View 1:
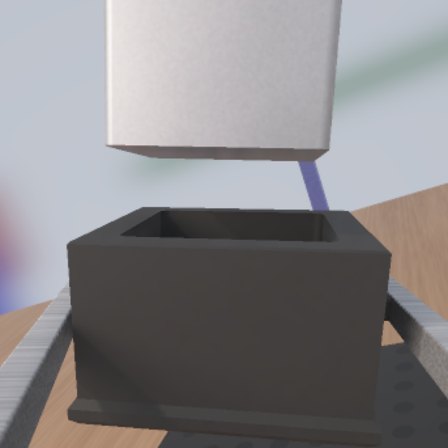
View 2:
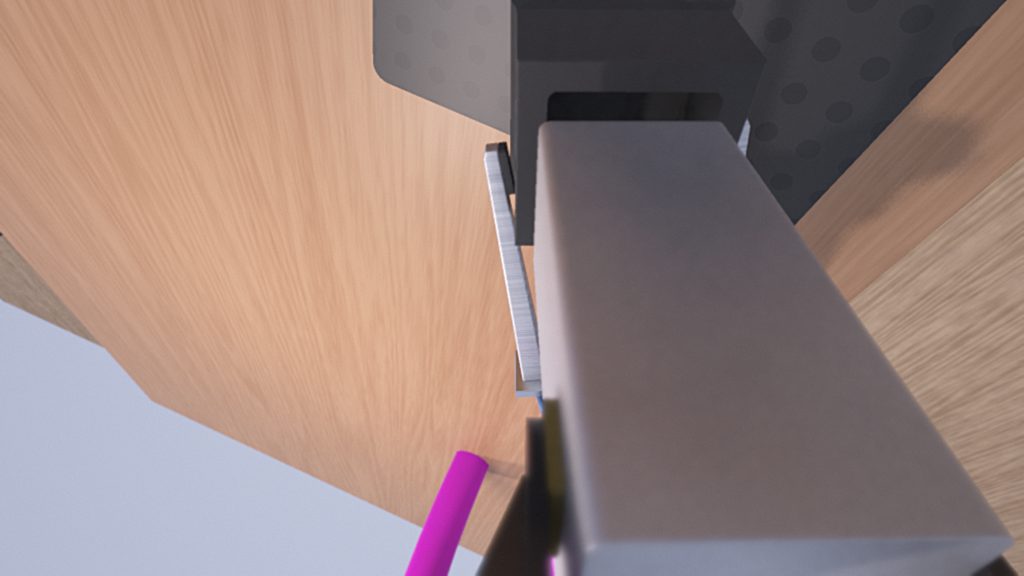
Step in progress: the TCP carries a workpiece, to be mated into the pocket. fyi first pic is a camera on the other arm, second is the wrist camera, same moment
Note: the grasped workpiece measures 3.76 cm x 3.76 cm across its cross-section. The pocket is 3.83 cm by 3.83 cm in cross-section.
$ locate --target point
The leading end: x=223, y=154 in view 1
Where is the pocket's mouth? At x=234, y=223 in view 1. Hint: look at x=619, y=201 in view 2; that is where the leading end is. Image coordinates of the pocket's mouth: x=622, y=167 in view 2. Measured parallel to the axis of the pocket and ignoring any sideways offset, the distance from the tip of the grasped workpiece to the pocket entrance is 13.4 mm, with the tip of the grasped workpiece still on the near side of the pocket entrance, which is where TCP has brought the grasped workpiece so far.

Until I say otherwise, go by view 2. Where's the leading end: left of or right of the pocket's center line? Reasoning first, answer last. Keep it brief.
Leading end at x=619, y=201, pocket at x=622, y=167
Gap along the axis ≈ 13.4 mm
Pushed straight in, it lands at x=612, y=167
Its miss has a component of 10.2 px left
Scale that way ≈ 4.27 px/mm
Offset = 10.2 / 4.27 = 2.4 mm
So: left

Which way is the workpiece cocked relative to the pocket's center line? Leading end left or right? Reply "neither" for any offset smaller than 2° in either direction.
left

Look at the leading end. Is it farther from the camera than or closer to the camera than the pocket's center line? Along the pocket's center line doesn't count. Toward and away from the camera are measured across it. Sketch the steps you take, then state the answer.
View 2: leading end at x=619, y=201, pocket at x=622, y=167
View 1: leading end at x=223, y=154, pocket at x=234, y=223
Let g be the gap along the axis, d the offset away from view 2's camera, and s the offset to the right in view 2
s ≈ -2.4 mm
In view 2 it looks 7.0 mm out along the axis: 0.58 g + 0.82 d + 0.01 s = 7.0
In view 1 it looks 13.3 mm out along the axis: 0.99 g - 0.14 d + 0.04 s = 13.3
Solving: g = 13.4 mm, d = -0.9 mm
So: closer

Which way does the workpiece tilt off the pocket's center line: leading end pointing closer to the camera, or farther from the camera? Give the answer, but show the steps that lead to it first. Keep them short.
Leading end at x=619, y=201
50 mm back along its center line: x=672, y=378
If it were straight, that would be at x=662, y=393
The difference has a component of 12.3 px closer to the camera
At about 3.45 px/mm, that's 12.3 / 3.45 = 3.6 mm
Its back end leans asin(3.6 / 50) = 4° that way, so its leading end points farther from the camera
So: farther
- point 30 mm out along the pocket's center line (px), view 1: x=238, y=61
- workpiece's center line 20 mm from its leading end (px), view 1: x=228, y=44
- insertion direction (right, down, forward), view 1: [0.00, 0.95, 0.31]
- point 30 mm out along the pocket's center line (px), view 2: x=643, y=251
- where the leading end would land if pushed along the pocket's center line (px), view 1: x=222, y=222

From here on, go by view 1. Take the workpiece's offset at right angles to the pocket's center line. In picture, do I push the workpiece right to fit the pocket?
Yes
